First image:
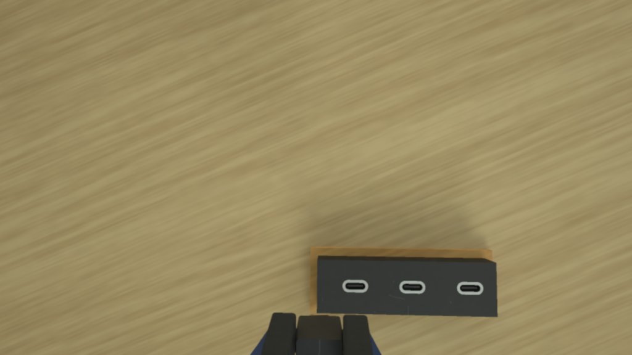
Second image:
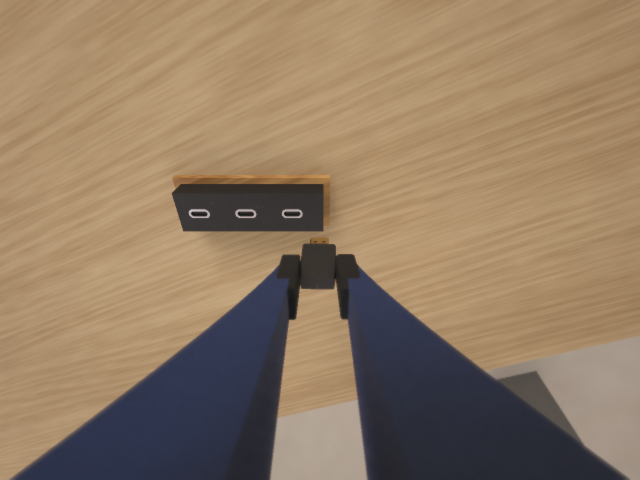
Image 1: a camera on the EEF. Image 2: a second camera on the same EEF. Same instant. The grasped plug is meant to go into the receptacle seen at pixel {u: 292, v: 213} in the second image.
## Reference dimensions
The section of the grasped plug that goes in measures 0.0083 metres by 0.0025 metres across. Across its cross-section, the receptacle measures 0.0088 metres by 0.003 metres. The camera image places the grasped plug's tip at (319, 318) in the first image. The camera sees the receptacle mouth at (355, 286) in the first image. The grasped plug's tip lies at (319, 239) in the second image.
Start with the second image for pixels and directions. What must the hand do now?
Move the grasped plug 14 mm to the left and 5 mm further from the camera. Then guide it straight in.
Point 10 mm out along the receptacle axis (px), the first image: (357, 292)
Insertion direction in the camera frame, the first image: [0.04, 0.06, 1.00]
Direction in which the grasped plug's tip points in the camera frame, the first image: [0.01, 0.09, 1.00]
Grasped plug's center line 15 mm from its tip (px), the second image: (318, 261)
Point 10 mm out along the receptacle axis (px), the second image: (290, 223)
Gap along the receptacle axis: 30 mm
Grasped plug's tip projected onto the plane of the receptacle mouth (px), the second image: (319, 207)
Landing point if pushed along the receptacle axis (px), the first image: (321, 294)
